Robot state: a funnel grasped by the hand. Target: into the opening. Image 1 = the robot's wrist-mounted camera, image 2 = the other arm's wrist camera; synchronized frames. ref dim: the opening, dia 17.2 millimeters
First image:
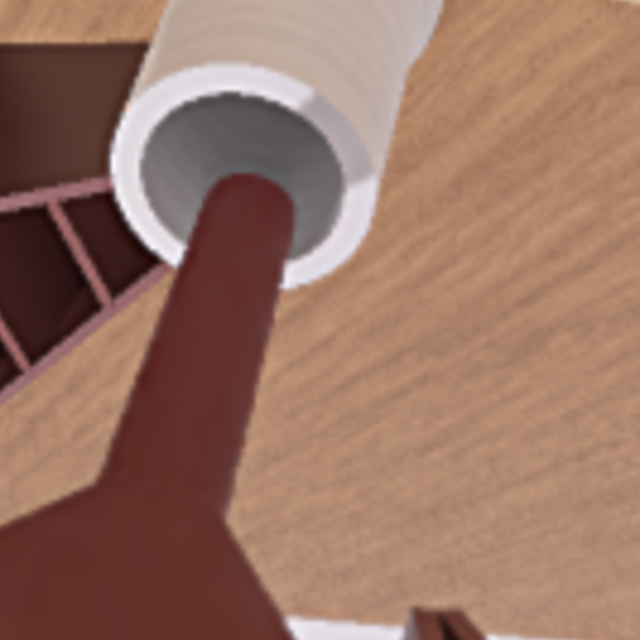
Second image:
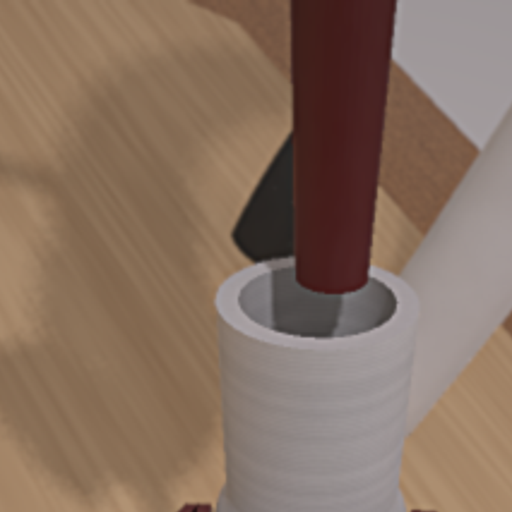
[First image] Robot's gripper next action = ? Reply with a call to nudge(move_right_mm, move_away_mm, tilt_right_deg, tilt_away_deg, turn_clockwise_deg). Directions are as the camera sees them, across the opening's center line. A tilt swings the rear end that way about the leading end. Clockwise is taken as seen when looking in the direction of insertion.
nudge(-1.4, -0.8, 0, 0, 0)
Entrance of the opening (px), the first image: (241, 184)
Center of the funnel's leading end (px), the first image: (249, 213)
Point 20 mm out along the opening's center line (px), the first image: (189, 348)
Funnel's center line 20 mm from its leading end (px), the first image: (198, 380)
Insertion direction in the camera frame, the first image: [0.23, -0.80, 0.56]
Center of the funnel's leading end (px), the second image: (331, 277)
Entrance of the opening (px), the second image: (317, 299)
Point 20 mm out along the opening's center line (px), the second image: (324, 94)
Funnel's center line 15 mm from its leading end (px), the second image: (338, 125)
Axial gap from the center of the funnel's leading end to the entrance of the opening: 0.0022 m
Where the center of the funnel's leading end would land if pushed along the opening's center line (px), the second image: (331, 297)
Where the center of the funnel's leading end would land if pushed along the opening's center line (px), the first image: (254, 196)
